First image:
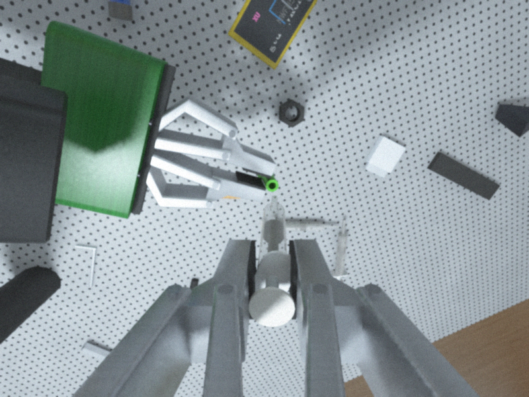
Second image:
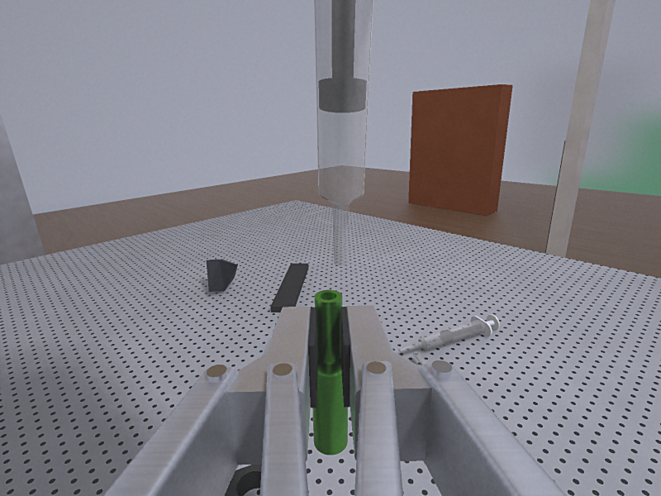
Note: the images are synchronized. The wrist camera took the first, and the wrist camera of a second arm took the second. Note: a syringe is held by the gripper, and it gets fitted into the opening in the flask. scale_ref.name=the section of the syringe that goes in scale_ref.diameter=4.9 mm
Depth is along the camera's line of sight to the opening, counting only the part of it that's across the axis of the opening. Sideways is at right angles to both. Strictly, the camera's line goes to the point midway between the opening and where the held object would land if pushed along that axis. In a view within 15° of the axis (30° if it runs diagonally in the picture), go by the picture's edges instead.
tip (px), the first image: (274, 197)
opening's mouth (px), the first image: (272, 185)
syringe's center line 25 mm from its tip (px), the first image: (274, 212)
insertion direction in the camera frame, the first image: [-0.18, -0.42, 0.89]
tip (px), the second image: (340, 262)
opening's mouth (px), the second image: (328, 295)
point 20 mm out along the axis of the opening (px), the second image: (327, 237)
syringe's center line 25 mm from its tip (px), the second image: (341, 189)
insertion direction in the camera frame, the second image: [0.01, 0.94, 0.33]
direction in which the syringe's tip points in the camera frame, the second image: [0.00, 0.84, 0.55]
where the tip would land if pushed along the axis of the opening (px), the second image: (340, 294)
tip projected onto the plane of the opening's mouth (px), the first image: (271, 191)
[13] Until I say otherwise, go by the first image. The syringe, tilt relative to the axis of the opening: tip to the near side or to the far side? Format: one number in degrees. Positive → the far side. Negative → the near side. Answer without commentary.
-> 9.7
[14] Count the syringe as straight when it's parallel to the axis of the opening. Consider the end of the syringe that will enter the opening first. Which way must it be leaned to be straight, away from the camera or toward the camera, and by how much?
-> Toward the camera, 9.7°
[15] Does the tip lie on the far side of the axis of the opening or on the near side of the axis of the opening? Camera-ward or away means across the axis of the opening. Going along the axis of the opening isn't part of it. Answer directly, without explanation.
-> far side
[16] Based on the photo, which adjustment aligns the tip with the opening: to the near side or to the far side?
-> near side
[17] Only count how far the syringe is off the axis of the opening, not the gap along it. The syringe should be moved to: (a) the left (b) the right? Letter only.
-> b
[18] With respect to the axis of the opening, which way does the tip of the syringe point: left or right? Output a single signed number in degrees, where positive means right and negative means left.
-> 9.5
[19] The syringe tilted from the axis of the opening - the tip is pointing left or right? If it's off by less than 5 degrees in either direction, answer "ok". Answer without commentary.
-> right
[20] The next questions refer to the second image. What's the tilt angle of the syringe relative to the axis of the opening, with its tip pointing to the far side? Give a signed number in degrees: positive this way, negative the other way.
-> 13.5
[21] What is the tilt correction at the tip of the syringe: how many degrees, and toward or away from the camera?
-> 13.5° toward the camera
